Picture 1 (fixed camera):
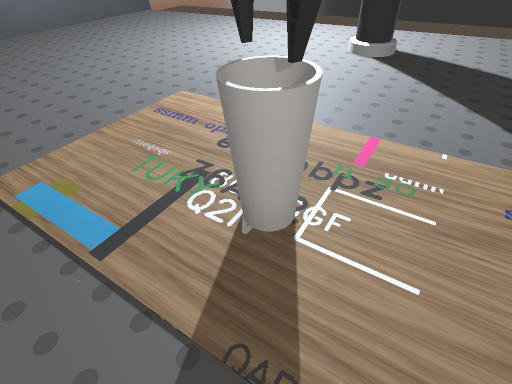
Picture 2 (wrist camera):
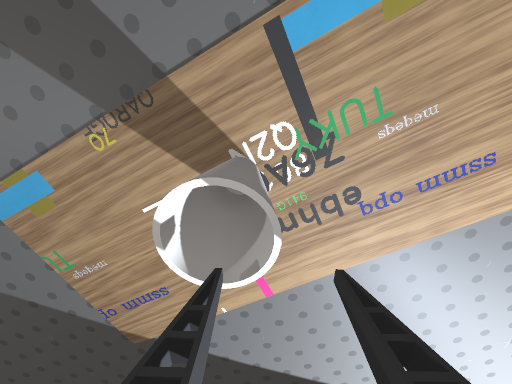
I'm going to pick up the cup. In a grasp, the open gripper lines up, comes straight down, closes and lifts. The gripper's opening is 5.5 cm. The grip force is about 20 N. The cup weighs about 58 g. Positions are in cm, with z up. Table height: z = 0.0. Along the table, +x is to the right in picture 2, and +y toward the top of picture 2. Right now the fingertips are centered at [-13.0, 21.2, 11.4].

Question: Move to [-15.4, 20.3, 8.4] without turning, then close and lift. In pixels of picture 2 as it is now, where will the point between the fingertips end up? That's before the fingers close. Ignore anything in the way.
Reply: [237, 250]

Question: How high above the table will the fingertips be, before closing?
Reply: 8.4 cm

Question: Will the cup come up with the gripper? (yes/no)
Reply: no

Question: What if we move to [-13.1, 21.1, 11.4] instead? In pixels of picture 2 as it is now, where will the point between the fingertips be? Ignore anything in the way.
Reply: [276, 275]
